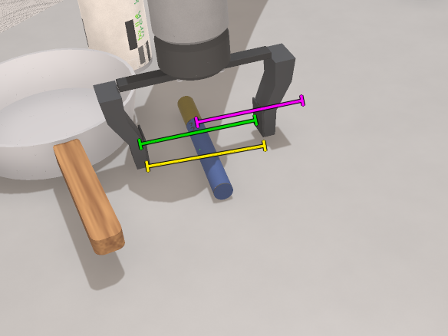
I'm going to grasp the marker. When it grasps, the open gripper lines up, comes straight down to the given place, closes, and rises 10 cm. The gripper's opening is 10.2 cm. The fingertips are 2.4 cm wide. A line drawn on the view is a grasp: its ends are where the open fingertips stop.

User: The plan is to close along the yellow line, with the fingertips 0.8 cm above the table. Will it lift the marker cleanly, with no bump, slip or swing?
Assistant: Yes
